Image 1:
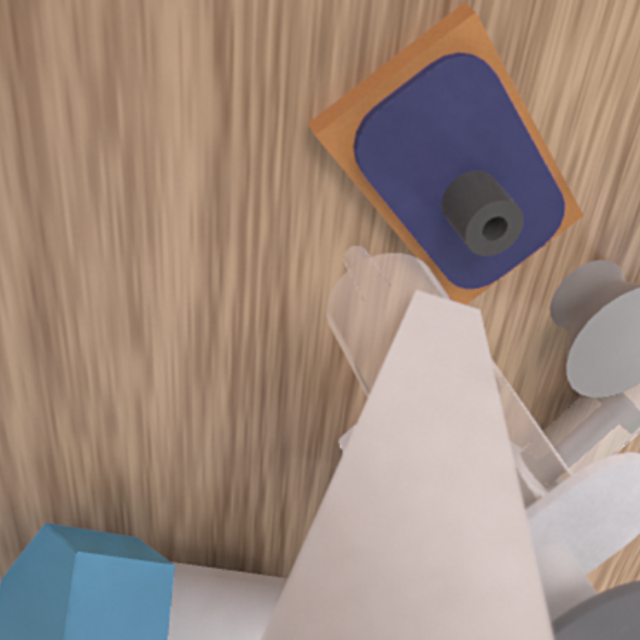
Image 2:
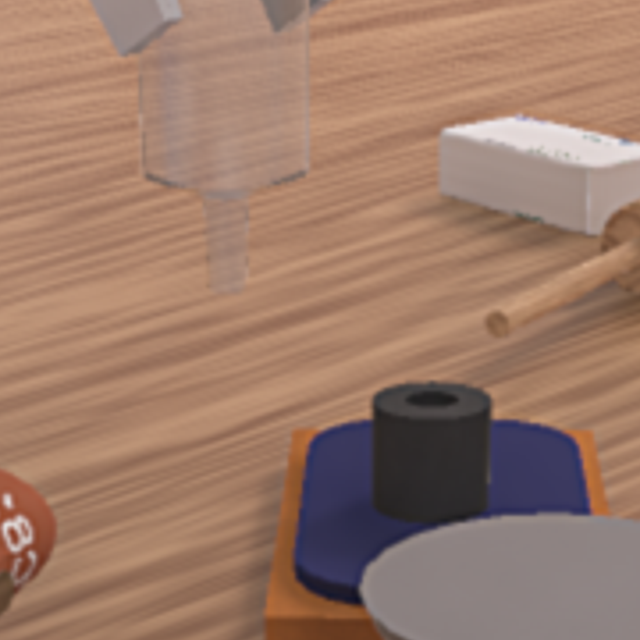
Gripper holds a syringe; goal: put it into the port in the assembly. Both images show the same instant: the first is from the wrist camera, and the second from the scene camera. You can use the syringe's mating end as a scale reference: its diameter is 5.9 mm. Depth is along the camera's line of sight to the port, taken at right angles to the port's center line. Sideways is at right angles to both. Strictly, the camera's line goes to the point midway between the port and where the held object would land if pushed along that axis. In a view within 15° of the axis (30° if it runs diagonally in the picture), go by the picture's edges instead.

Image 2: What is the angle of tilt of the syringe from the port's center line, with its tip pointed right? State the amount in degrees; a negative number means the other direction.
0
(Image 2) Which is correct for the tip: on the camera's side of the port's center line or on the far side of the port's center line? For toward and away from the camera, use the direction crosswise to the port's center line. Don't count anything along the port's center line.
far side
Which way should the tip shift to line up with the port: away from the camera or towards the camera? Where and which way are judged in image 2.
towards
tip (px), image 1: [354, 256]
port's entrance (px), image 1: [494, 228]
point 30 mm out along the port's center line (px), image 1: [561, 310]
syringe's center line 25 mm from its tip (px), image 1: [402, 334]
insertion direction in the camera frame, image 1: [-0.46, -0.65, 0.61]
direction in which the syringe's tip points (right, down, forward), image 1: [-0.46, -0.65, 0.61]
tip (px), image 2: [227, 288]
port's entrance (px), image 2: [432, 399]
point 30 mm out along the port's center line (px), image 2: [437, 144]
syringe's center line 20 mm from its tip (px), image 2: [224, 129]
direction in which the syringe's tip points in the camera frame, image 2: [0.02, 0.90, 0.43]
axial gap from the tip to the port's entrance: 7.0 mm
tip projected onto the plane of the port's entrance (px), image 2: [228, 342]
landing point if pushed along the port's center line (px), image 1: [342, 236]
